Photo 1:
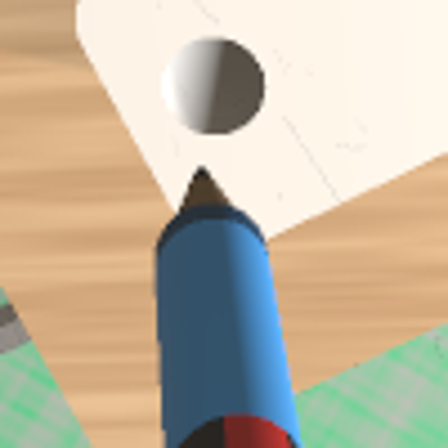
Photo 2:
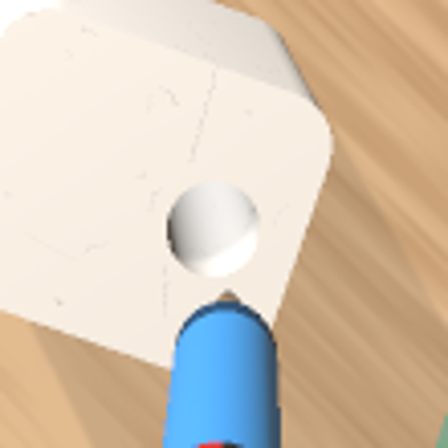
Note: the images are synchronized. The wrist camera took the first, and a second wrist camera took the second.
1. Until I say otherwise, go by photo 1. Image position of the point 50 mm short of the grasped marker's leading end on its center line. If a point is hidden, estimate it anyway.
[226, 397]
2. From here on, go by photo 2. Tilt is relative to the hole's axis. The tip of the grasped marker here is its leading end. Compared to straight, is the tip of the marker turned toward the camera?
No
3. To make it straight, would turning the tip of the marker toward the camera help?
Yes
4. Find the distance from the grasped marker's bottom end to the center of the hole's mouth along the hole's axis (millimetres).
24.7 mm
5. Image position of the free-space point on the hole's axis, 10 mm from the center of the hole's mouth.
[220, 254]
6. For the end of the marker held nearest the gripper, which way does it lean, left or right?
left
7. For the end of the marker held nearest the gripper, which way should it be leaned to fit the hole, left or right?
right
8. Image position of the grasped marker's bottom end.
[228, 295]
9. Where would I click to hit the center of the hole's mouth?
[213, 228]
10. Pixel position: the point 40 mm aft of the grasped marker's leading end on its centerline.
[223, 413]
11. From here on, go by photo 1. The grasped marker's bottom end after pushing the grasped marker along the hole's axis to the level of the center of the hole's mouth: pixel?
[217, 85]
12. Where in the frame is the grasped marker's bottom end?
[201, 171]
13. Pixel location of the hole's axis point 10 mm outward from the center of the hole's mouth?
[207, 119]
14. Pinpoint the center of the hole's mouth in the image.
[214, 86]
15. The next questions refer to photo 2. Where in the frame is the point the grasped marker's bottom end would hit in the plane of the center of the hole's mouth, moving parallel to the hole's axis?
[210, 227]
